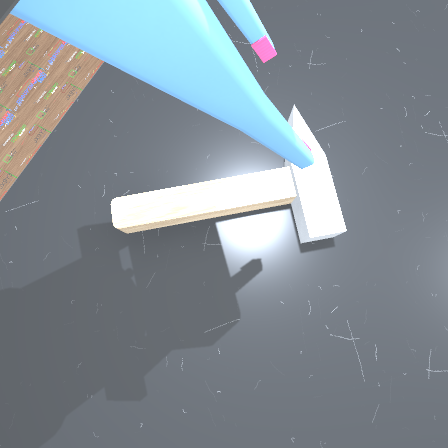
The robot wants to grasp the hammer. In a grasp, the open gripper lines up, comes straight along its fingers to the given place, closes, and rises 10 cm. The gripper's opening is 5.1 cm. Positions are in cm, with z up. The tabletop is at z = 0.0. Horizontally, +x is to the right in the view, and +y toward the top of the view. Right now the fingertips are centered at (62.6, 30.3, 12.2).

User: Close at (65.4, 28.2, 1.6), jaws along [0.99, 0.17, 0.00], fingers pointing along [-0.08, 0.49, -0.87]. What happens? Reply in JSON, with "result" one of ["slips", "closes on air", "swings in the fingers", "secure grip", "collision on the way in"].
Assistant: {"result": "collision on the way in"}
